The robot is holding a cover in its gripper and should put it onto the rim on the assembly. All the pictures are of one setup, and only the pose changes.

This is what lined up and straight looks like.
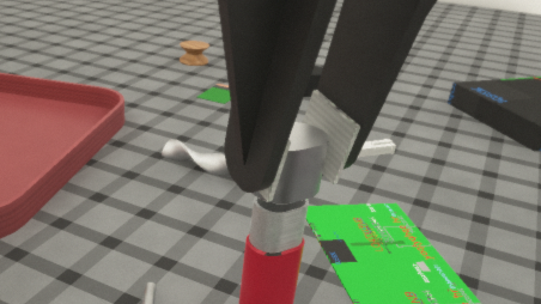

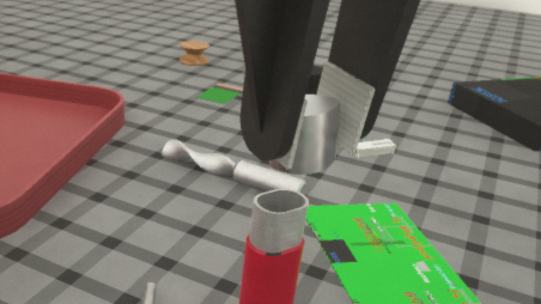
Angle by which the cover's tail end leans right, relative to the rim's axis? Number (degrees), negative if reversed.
-7.0

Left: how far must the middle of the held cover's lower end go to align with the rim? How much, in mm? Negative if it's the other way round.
4

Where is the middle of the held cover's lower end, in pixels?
[302, 160]

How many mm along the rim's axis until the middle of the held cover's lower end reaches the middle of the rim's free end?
12 mm

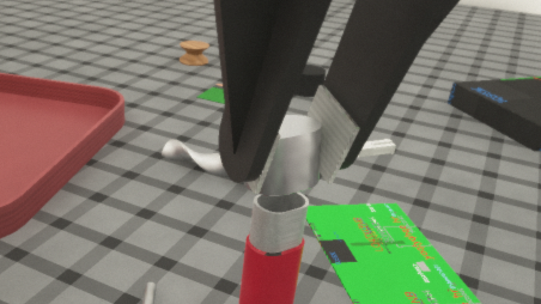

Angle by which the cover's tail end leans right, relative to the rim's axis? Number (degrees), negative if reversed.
-6.9

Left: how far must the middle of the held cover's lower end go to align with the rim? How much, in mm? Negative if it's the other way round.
-1

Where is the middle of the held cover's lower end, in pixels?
[281, 181]

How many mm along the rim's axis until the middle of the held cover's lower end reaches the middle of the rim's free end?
8 mm

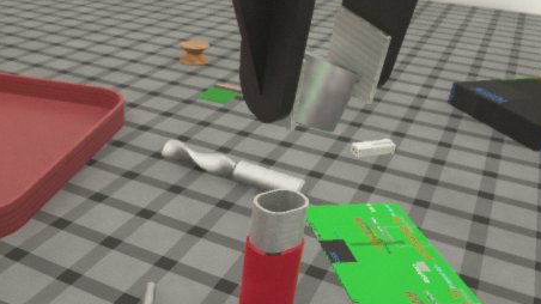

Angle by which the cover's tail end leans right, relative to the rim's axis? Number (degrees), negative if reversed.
16.6

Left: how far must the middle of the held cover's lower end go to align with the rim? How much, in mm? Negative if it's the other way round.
1

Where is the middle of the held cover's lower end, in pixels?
[299, 117]

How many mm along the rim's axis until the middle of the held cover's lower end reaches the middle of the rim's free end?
26 mm

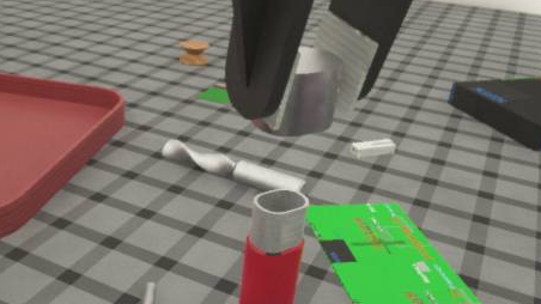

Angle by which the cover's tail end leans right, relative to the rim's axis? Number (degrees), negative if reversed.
-0.1

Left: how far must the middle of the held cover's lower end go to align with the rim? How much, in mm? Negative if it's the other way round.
-1

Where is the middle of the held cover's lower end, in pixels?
[291, 121]

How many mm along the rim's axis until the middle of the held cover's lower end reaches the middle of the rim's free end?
28 mm

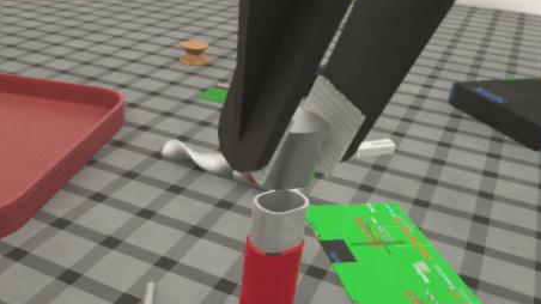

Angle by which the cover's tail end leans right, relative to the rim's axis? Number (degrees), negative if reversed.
7.6

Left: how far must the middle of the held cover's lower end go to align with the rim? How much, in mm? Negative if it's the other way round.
-3

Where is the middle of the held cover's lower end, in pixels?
[274, 174]

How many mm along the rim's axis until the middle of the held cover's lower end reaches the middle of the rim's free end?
13 mm

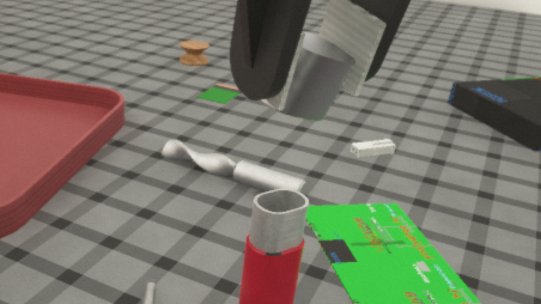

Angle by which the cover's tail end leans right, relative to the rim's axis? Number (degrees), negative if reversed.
19.0

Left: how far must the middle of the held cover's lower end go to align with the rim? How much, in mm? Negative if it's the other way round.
-2

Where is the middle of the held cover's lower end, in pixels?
[287, 102]

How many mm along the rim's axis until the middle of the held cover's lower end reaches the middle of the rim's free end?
32 mm

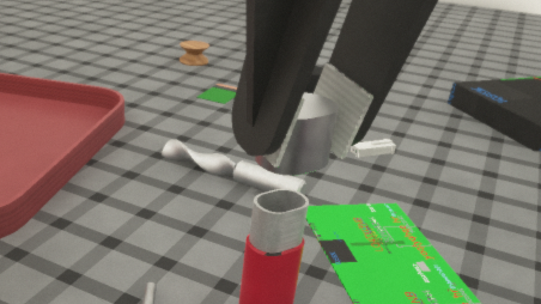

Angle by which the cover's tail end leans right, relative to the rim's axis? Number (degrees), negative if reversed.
-0.2

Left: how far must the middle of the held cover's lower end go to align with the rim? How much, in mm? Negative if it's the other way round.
1

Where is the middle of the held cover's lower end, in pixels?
[291, 159]

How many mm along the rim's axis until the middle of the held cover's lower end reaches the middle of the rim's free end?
13 mm
